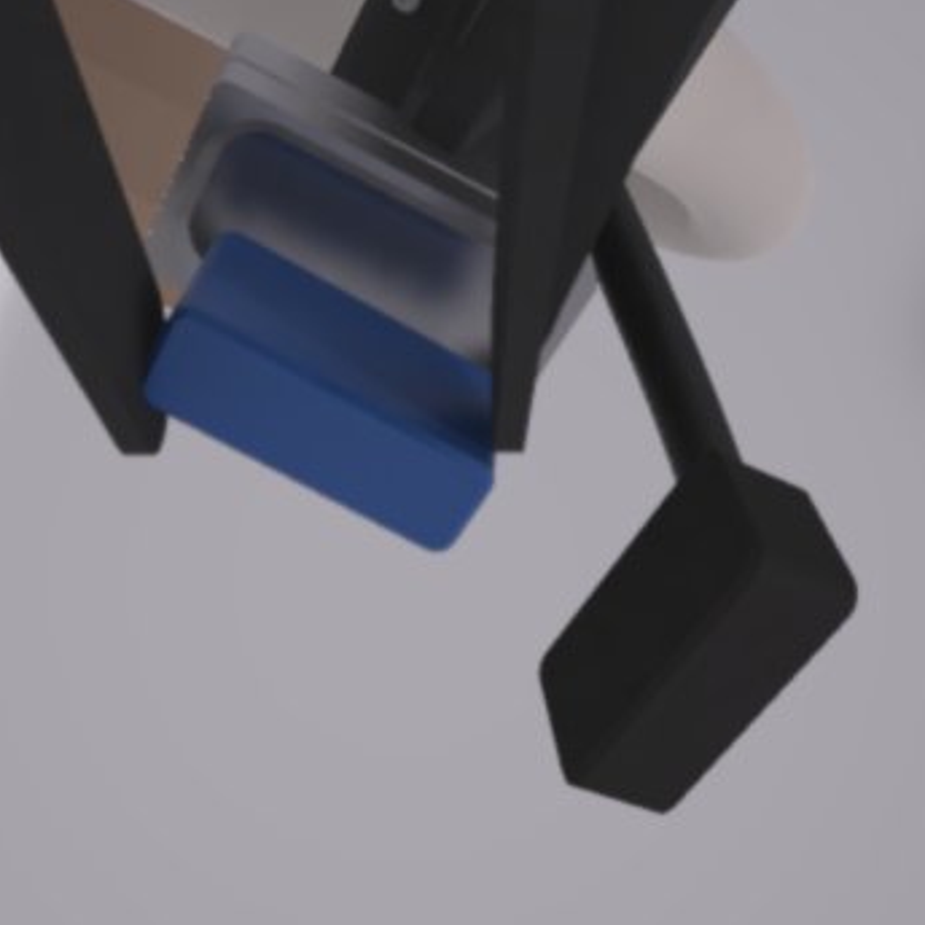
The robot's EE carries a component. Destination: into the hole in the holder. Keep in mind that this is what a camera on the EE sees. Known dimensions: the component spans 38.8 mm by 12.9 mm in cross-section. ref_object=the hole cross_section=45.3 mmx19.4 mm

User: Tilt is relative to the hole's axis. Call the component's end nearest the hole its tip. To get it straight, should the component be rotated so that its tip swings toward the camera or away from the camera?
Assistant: Toward the camera
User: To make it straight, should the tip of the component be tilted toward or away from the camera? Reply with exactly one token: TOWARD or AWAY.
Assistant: TOWARD
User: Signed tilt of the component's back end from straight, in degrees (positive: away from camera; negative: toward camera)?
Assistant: -2°
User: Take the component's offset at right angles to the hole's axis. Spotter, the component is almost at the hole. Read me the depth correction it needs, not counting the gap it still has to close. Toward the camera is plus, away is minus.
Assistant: +5 mm
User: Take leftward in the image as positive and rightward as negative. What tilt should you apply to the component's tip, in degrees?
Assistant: 5°
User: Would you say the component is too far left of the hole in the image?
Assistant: Yes
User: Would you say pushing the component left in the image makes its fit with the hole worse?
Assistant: Yes
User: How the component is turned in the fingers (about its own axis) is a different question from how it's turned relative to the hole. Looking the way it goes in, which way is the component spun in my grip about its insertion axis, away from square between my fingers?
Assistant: Clockwise
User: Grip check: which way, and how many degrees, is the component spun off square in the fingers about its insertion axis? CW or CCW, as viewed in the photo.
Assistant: CW 30°
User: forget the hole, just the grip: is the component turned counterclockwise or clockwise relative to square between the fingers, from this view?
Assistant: clockwise
